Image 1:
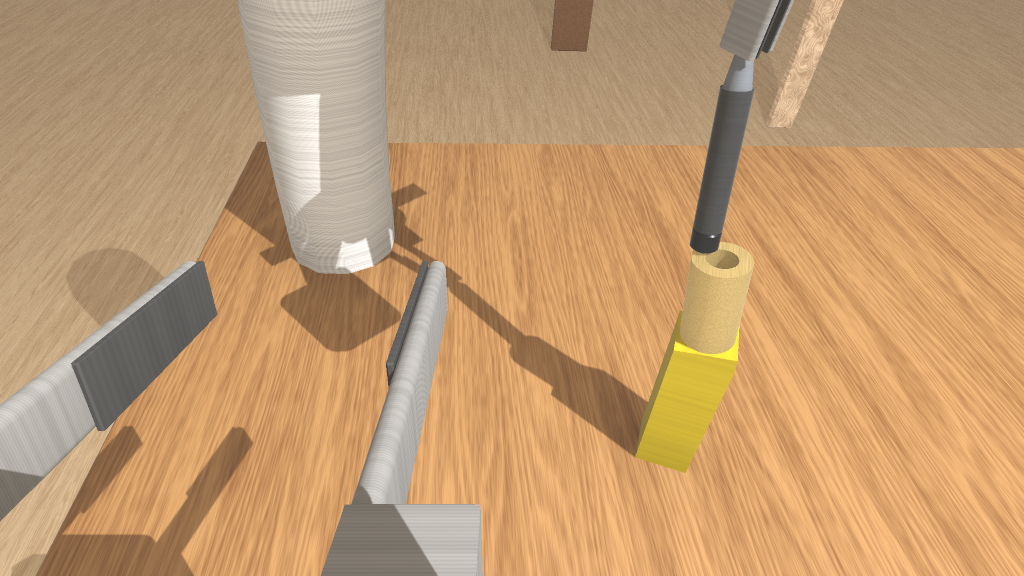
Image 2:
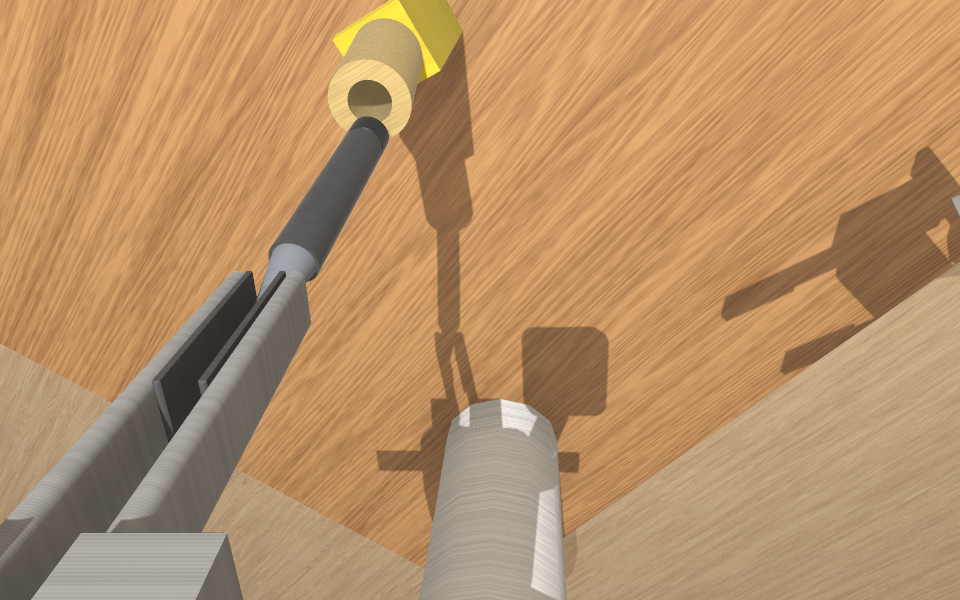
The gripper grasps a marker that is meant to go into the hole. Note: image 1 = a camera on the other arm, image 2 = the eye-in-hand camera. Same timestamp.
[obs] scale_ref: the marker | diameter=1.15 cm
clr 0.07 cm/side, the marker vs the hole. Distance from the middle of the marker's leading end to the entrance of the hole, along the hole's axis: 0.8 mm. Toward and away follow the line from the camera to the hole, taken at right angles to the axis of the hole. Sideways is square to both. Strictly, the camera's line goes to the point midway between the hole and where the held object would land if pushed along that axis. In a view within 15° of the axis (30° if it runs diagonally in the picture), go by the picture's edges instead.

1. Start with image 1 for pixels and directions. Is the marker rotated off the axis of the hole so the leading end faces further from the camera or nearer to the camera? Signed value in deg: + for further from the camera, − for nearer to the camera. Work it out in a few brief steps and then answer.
If it were straight, the marker would be seen about 55° from end-on
It's seen about 62° from end-on
Its rear end leans 62 - 55 = 7° further from the camera, so its leading end points nearer to the camera
Final answer: -7

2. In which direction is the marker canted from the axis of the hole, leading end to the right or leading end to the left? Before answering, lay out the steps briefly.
Leading end at [703, 247]
50 mm back along its center line: [728, 127]
If it were straight, that would be at [722, 133]
The difference has a component of 4.7 px to the right
At about 2.94 px/mm, that's 4.7 / 2.94 = 1.6 mm
Its rear end leans asin(1.6 / 50) = 2° that way, so its leading end points to the left
Final answer: Left

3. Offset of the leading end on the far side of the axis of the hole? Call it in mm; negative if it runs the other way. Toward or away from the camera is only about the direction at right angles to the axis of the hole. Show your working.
Image 1: leading end at [703, 247], hole at [722, 259]
Image 2: leading end at [370, 133], hole at [369, 102]
Let g be the gap along the axis, d the offset away from image 1's camera, and s the offset to the right in image 1
s ≈ -7.9 mm
In image 1 it looks 3.3 mm out along the axis: 0.81 g + 0.59 d + 0.01 s = 3.3
In image 2 it looks 3.4 mm across the axis (right is positive): -0.61 d - 0.79 s = 3.4
Solving: g = 0.8 mm, d = 4.7 mm
Final answer: 4.7

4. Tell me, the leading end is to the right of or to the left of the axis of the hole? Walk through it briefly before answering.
Leading end at [703, 247], hole at [722, 259]
Gap along the axis ≈ 0.8 mm
Pushed straight in, it lands at [703, 249]
Its miss has a component of 20.5 px to the left
Scale that way ≈ 2.59 px/mm
Offset = 20.5 / 2.59 = 7.9 mm
Final answer: Left

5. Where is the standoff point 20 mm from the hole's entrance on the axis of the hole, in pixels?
[730, 217]

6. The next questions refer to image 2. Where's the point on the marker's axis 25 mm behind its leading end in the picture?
[346, 174]

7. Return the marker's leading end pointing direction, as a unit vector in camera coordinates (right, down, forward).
[0.13, -0.64, 0.76]

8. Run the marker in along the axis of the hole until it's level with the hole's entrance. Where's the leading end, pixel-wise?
[371, 132]

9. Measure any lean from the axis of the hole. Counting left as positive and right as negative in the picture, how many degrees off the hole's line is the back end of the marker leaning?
6°

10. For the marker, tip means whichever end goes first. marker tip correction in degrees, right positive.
-6

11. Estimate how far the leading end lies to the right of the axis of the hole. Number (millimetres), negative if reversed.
3.2

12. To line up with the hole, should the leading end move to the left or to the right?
Left
